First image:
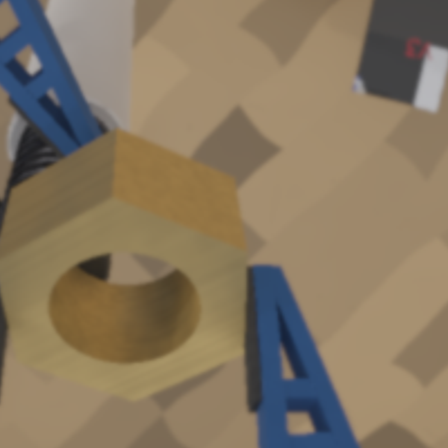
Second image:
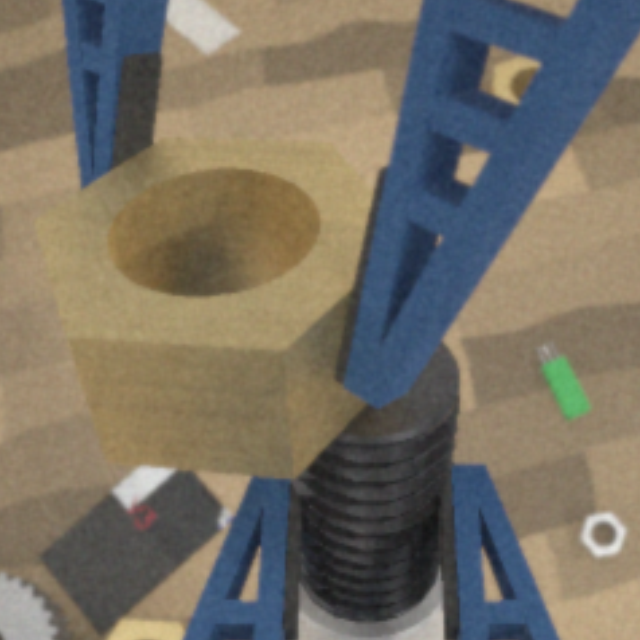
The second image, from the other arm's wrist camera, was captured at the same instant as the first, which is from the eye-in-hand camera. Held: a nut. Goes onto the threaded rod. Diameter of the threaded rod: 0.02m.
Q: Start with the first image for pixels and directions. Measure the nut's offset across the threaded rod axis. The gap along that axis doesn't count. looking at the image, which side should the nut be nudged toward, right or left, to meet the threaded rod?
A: left
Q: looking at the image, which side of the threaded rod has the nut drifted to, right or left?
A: right
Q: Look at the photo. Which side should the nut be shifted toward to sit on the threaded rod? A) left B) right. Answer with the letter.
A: A
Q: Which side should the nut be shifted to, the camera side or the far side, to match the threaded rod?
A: The far side, 9.6 mm.
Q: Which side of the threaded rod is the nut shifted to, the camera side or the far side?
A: The camera side, 9.6 mm.
